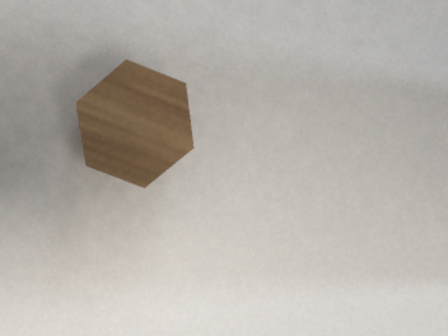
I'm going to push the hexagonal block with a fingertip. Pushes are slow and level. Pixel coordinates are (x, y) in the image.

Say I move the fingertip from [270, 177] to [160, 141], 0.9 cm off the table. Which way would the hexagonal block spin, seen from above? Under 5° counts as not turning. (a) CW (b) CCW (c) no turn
c
